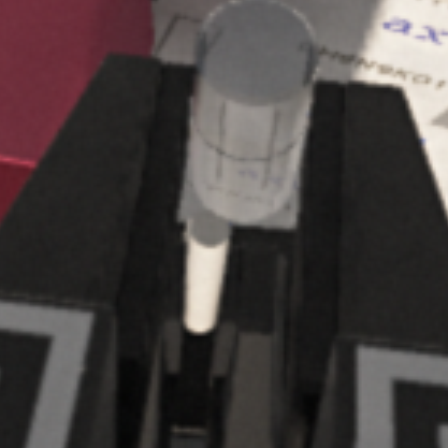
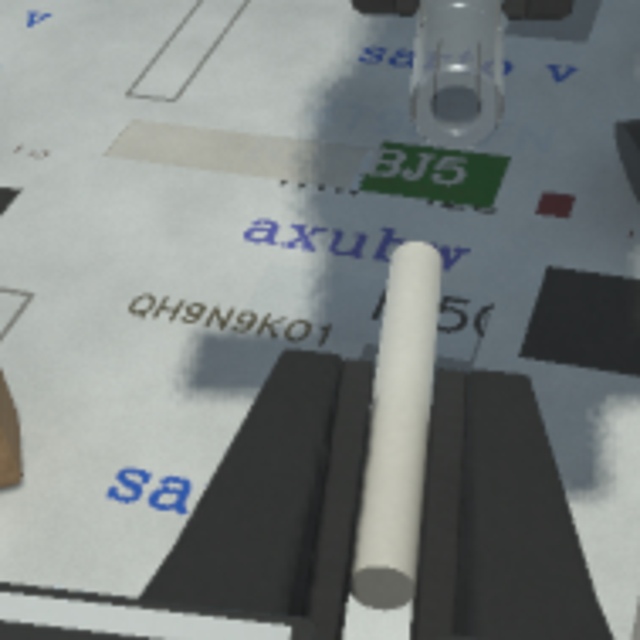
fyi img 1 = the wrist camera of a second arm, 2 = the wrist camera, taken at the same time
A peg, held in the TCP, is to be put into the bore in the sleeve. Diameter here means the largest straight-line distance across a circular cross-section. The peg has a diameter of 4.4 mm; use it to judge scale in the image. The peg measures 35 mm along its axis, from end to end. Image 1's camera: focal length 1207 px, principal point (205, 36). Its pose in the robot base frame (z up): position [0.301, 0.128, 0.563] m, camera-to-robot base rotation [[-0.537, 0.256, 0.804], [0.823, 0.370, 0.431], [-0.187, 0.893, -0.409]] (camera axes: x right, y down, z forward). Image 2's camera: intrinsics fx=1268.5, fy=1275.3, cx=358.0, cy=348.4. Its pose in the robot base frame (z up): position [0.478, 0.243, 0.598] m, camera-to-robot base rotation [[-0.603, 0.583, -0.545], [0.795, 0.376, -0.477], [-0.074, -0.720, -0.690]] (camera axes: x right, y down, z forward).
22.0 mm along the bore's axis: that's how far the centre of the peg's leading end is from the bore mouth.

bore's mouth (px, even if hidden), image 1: (242, 175)
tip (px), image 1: (210, 228)
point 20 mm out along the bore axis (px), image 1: (234, 250)
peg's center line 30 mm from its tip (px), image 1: (201, 304)
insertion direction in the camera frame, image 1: [0.02, -0.49, -0.87]
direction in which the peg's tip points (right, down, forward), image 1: [0.04, -0.47, -0.88]
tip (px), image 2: (416, 262)
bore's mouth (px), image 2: (456, 110)
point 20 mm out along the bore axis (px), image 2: (451, 223)
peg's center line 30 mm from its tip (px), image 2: (388, 526)
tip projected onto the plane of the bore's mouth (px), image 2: (426, 134)
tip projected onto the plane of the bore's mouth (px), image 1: (215, 143)
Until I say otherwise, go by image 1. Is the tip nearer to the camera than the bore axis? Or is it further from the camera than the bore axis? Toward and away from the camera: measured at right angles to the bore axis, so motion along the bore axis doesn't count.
further
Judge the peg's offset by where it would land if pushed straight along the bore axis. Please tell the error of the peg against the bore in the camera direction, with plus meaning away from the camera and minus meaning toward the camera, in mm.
+2.9 mm
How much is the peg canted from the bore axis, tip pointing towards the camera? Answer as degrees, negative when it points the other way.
1
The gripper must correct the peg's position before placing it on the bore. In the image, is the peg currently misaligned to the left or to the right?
To the left
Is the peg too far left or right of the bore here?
left
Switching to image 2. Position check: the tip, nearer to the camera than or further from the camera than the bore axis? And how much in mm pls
further, 2.8 mm
